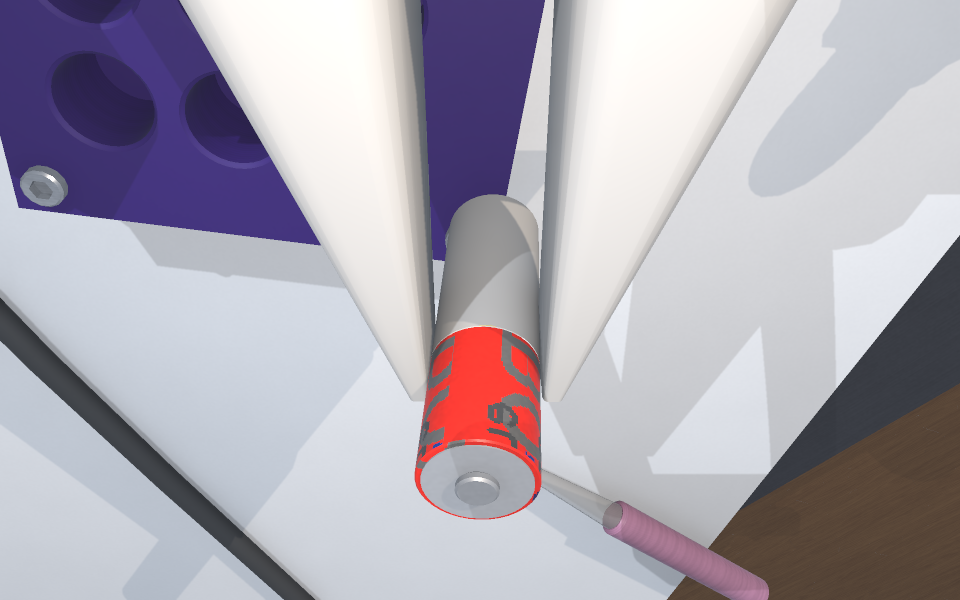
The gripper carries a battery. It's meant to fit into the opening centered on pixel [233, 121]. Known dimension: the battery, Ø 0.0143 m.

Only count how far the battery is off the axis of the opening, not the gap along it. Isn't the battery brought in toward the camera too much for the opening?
No

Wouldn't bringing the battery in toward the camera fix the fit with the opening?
Yes

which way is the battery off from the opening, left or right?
right

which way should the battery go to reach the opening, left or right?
left

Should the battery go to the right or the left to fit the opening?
It should go to the left.

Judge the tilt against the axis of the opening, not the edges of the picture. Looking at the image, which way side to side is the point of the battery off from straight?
Right
